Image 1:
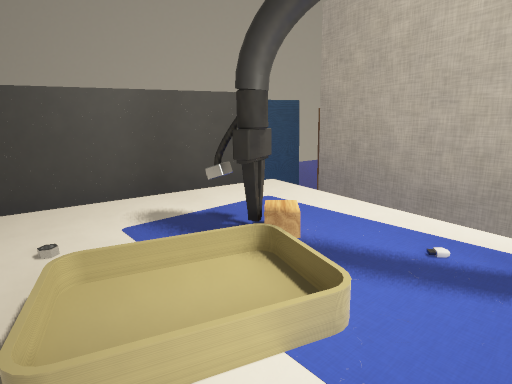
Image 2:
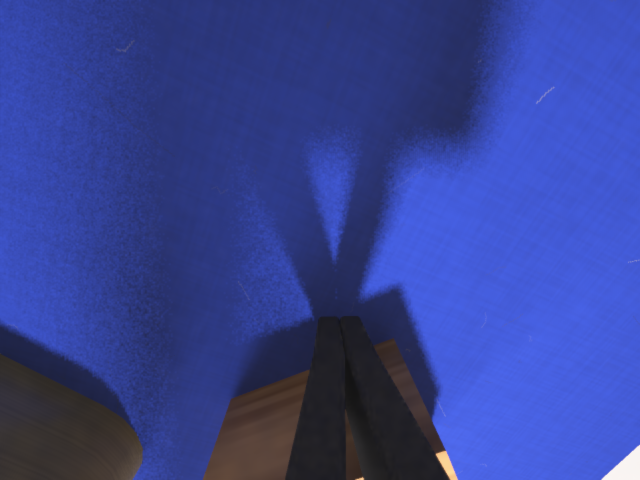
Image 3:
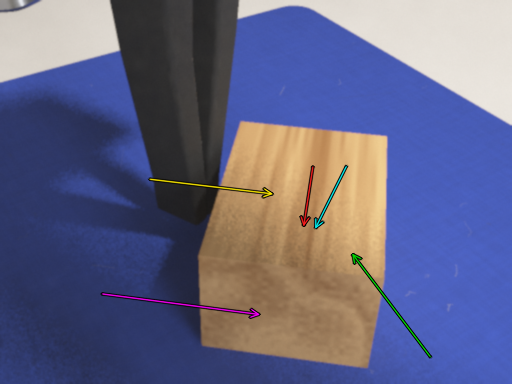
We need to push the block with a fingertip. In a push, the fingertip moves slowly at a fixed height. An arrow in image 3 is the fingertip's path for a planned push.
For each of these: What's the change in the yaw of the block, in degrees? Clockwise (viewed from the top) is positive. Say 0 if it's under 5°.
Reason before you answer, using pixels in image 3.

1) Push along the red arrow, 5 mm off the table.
Center of mass: [299, 235]
Path: [312, 166] to [303, 225]
The line of the push goes through the center of mass.
That leaves almost no lever to turn it.
Answer: 0
